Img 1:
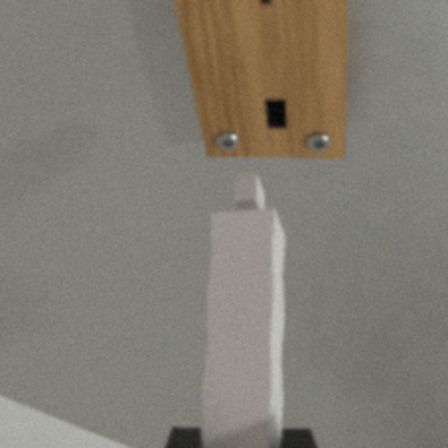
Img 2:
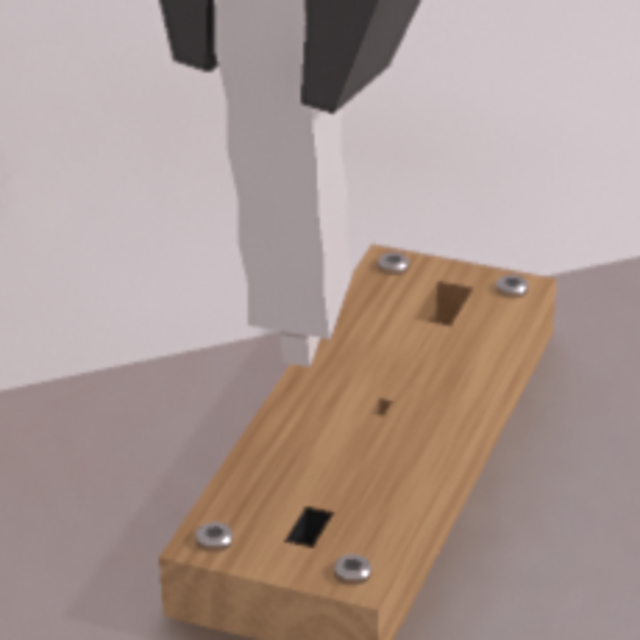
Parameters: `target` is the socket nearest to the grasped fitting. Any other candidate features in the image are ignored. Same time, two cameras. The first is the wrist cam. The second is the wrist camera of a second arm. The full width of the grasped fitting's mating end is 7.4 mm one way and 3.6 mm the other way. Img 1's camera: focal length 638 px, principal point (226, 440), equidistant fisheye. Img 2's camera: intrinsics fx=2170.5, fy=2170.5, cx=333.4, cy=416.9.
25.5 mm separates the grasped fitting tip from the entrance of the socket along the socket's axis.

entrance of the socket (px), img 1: (276, 114)
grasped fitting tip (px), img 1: (250, 183)
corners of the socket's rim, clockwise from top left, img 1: (264, 99), (285, 99), (287, 128), (267, 128)
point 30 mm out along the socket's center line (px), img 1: (262, 220)
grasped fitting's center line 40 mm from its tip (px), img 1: (244, 410)
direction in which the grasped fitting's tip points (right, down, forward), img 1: [0.04, -0.99, 0.13]
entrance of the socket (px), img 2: (309, 526)
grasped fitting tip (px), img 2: (304, 343)
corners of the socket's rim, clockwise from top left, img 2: (305, 505), (335, 512), (313, 548), (283, 541)
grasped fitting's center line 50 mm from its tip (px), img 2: (278, 41)
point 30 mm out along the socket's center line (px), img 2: (305, 338)
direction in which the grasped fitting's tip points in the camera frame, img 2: [0.05, 0.63, 0.78]
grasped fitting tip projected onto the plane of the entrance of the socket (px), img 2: (307, 501)
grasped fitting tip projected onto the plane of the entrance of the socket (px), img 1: (263, 96)
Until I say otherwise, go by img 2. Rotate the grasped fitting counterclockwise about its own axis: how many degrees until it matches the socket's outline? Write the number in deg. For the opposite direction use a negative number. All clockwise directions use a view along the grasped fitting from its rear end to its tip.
-6
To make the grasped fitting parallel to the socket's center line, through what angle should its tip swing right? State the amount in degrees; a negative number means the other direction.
-2
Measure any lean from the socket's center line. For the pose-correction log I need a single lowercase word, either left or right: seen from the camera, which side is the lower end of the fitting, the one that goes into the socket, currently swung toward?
right
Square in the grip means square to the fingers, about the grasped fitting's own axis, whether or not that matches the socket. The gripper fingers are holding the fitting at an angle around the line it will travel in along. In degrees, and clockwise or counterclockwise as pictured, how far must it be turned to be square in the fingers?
13 degrees, clockwise
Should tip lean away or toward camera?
toward
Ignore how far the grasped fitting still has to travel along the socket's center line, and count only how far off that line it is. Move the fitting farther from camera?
No
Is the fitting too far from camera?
Yes
